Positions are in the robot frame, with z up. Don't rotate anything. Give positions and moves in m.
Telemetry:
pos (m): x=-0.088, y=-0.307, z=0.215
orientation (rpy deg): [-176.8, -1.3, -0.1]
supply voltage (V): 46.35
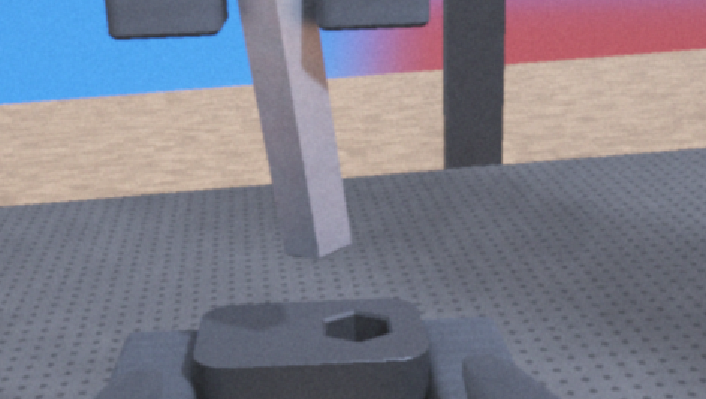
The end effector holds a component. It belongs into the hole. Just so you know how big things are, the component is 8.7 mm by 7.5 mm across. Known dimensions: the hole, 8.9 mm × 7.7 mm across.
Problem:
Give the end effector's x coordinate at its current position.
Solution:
-0.088 m
